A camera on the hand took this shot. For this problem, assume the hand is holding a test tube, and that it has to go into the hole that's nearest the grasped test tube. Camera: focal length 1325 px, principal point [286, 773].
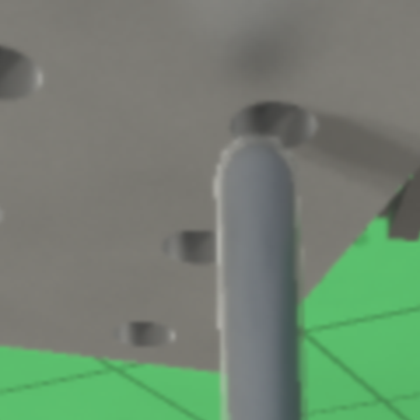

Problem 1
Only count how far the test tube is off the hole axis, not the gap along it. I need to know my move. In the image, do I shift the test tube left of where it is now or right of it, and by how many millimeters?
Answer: Right of it, 1.8 mm
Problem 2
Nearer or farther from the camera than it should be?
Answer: nearer
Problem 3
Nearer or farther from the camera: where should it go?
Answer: farther
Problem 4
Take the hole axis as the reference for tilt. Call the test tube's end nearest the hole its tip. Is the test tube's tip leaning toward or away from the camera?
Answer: It's leaning away from the camera.
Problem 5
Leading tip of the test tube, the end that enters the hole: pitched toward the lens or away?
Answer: Away
